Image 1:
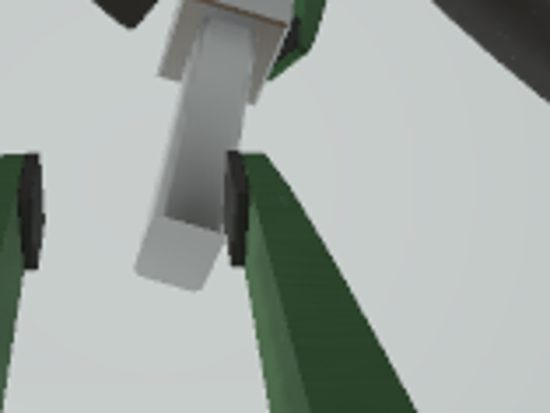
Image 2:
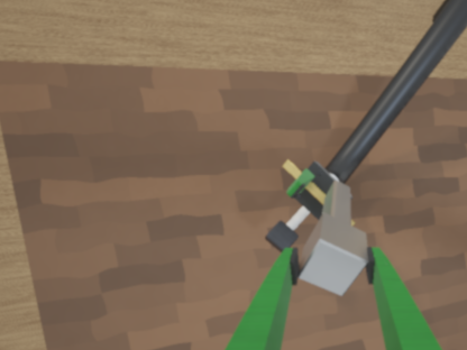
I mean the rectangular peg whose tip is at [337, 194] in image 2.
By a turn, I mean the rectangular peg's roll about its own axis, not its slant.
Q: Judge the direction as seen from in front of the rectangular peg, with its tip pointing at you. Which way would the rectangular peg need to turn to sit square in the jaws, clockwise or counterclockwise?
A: clockwise
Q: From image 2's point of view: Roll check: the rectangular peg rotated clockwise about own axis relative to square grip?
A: yes
